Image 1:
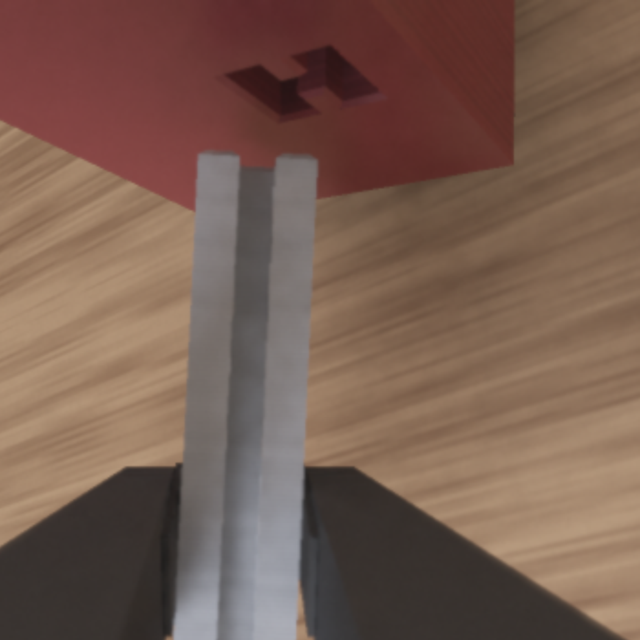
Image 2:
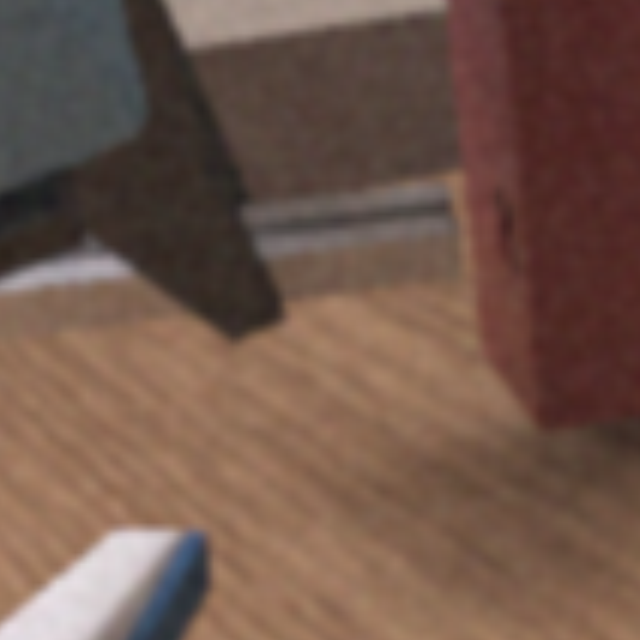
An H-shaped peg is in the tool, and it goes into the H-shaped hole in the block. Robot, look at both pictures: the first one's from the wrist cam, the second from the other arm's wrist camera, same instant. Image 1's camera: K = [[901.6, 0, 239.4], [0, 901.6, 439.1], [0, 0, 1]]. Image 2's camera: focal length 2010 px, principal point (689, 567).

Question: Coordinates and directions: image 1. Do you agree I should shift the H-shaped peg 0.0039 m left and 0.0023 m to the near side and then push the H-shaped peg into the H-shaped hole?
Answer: Not yet. That move goes the wrong way. Turn the H-shaped peg 32.2 deg counterclockwise, as seen from its rear end. Shift the H-shaped peg 0.0039 m right and 0.0023 m to the near side. Then guide it straight in.
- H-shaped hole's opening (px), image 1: (302, 88)
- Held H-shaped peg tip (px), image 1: (257, 169)
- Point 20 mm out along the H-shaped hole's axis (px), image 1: (298, 310)
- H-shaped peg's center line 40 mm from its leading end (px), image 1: (236, 610)
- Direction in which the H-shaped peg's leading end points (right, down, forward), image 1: [0.05, -1.00, 0.04]
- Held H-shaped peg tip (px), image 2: (455, 230)
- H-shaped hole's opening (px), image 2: (506, 231)
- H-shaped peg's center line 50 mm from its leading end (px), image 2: (111, 274)
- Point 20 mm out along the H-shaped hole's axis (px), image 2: (371, 250)
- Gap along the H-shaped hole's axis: 0.0066 m
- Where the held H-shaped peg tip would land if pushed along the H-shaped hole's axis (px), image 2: (499, 224)
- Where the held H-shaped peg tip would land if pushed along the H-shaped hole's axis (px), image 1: (258, 99)

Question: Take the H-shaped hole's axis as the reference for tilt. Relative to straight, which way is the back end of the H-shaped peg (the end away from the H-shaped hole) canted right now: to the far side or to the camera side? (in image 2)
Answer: Far side

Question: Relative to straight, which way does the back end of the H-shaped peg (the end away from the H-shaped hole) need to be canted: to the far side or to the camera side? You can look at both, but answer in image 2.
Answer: Camera side
